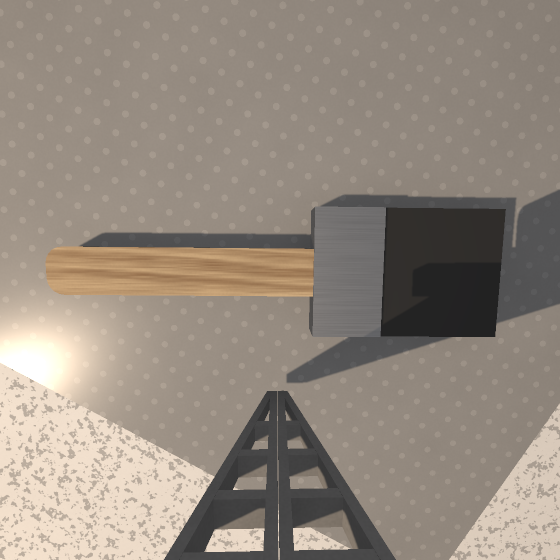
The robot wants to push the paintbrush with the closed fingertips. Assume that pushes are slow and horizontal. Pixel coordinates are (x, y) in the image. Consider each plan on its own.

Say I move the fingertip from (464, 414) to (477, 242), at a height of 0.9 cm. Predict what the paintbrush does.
It slides, and turns counterclockwise by about 20° (seen from above).

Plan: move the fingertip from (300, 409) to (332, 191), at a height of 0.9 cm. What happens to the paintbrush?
It slides along with almost no turn.

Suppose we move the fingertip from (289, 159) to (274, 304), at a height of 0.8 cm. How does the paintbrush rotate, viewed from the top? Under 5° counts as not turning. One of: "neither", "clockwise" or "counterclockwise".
counterclockwise

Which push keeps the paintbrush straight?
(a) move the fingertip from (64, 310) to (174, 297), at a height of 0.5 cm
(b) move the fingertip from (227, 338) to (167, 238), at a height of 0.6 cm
(a)

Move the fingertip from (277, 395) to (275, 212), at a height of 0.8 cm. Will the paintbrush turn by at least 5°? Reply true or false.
true

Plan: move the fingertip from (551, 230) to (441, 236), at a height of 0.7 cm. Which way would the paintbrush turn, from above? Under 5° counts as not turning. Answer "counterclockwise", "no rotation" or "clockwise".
no rotation

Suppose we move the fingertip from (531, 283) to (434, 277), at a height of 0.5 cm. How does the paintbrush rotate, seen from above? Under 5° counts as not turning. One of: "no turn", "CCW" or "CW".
no turn
